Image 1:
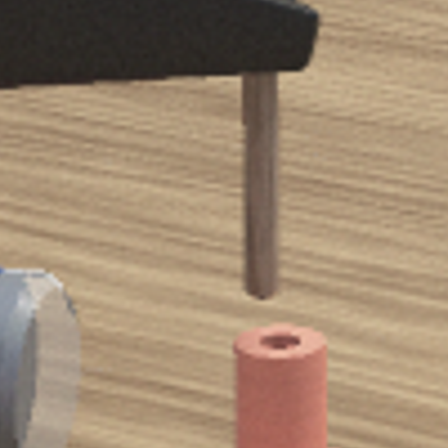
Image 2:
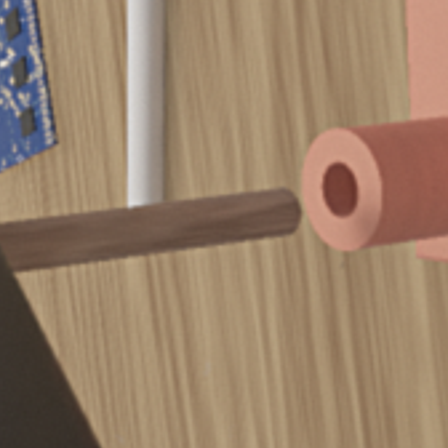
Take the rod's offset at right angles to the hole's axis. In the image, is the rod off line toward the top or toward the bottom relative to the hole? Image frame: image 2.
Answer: Toward the bottom
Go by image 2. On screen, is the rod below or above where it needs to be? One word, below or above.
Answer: below
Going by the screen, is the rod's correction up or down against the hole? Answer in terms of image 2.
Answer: The correction is up on the screen.
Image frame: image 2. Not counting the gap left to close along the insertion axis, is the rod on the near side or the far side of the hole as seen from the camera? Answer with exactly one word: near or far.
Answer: near
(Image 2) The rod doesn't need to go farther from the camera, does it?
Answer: Yes, it does.
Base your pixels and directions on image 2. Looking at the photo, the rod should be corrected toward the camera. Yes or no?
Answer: No
